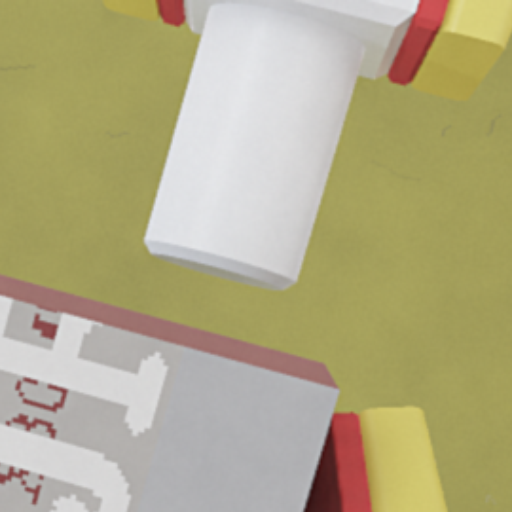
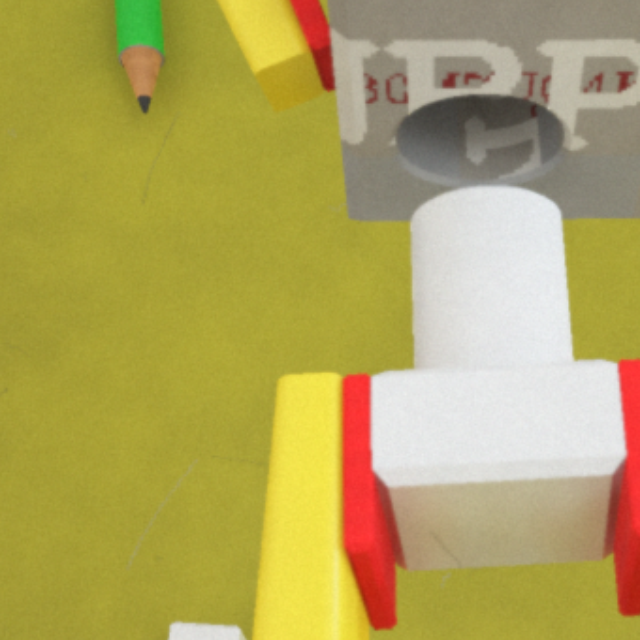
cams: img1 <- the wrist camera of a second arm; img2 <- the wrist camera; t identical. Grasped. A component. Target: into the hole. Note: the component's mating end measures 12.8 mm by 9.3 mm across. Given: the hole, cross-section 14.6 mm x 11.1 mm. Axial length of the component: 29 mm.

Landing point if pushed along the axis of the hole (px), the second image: [482, 157]
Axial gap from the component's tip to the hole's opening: 6 mm
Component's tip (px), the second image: [485, 213]
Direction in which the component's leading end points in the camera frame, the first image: [-0.27, 0.95, 0.12]
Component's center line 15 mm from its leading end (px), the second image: [493, 366]
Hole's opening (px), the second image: [480, 143]
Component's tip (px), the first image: [216, 272]
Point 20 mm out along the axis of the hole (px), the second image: [491, 343]
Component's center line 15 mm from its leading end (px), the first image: [269, 88]
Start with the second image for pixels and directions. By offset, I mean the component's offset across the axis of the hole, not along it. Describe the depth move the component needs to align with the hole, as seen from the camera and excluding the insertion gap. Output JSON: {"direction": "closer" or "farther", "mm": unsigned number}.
{"direction": "closer", "mm": 2}
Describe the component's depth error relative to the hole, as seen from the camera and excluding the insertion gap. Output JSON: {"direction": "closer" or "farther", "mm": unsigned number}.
{"direction": "farther", "mm": 2}
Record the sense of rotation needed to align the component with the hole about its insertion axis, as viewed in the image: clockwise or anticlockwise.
clockwise
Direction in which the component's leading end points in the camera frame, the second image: [-0.05, -0.91, 0.41]
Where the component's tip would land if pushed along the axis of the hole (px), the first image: [196, 343]
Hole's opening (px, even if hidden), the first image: [196, 342]
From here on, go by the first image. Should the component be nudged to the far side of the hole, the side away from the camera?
No
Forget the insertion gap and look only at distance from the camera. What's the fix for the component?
Move it toward the camera.
